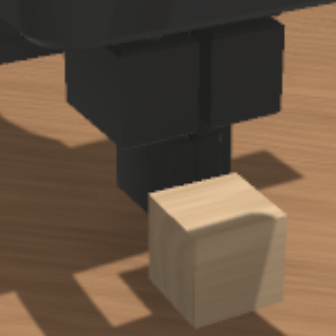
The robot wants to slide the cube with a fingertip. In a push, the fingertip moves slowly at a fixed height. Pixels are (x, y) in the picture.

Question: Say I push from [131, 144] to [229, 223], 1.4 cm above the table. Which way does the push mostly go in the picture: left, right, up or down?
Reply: right

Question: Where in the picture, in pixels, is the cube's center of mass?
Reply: [216, 248]

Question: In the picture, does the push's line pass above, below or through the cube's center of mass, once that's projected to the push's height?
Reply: Above it

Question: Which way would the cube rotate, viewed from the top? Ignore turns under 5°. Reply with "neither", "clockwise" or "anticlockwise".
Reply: clockwise
